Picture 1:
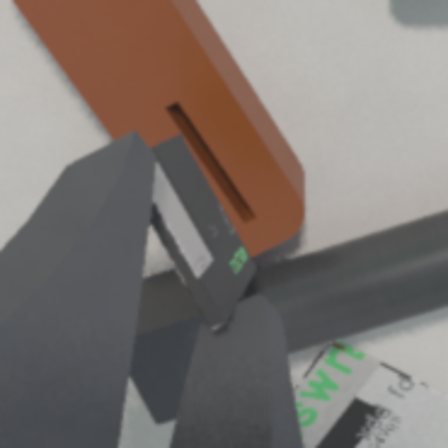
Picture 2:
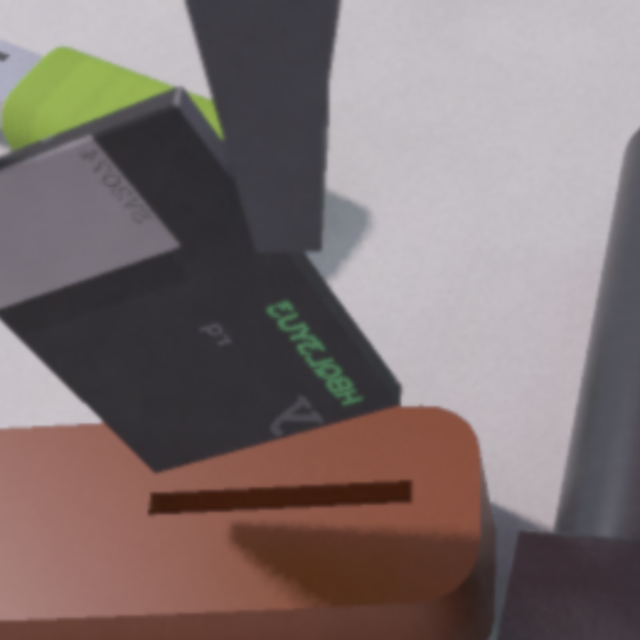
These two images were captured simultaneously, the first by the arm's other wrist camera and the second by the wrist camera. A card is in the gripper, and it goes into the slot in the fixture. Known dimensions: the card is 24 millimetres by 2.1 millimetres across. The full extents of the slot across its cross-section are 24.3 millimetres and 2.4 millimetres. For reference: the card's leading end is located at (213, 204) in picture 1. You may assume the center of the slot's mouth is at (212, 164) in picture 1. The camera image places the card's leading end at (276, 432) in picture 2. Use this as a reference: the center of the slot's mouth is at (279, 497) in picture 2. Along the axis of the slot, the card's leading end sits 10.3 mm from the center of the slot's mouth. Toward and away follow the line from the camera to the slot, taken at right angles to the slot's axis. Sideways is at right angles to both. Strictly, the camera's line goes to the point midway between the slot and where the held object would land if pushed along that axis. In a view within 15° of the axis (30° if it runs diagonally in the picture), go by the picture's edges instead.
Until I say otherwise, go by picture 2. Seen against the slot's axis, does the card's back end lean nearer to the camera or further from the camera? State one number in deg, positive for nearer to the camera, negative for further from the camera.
-12
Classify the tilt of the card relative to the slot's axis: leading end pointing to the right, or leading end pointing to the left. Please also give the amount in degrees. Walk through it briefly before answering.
Leading end at (276, 432)
30 mm back along its center line: (49, 172)
If it were straight, that would be at (172, 174)
The difference has a component of 114.2 px to the left
At about 14.92 px/mm, that's 114.2 / 14.92 = 7.7 mm
Its back end leans asin(7.7 / 30) = 15° that way, so its leading end points to the right
Final answer: 15° right
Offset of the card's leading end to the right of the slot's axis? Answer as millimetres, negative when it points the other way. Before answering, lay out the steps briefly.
Leading end at (276, 432), slot at (279, 497)
Gap along the axis ≈ 10.3 mm
Pushed straight in, it lands at (302, 497)
Its miss has a component of 21.2 px to the right
Scale that way ≈ 11.1 px/mm
Offset = 21.2 / 11.1 = 1.9 mm
Final answer: +1.9
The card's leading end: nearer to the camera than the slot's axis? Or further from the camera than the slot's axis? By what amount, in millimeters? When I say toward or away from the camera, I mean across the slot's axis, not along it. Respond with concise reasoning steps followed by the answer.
Picture 2: leading end at (276, 432), slot at (279, 497)
Picture 1: leading end at (213, 204), slot at (212, 164)
Let g be the gap along the axis, d the offset away from picture 2's camera, and s the offset to the right in picture 2
s ≈ 1.9 mm
In picture 2 it looks 5.1 mm out along the axis: 0.58 g + 0.82 d - 0.01 s = 5.1
In picture 1 it looks 6.0 mm out along the axis: 0.44 g - 0.81 d + 0.38 s = 6.0
Solving: g = 10.2 mm, d = -1.0 mm
Final answer: 1.0 mm nearer
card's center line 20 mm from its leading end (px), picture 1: (189, 227)
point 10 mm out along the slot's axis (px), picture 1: (206, 192)
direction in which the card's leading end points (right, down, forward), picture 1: [0.06, -0.15, 0.99]
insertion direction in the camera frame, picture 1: [-0.02, -0.46, 0.89]
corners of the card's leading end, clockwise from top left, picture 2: (160, 456), (403, 387), (402, 406), (156, 475)
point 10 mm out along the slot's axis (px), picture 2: (252, 434)
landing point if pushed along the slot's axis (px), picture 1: (218, 174)
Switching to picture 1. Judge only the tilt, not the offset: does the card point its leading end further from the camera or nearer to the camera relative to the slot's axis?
further
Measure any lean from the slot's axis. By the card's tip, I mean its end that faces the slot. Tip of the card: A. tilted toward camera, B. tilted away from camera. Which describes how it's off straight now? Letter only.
B
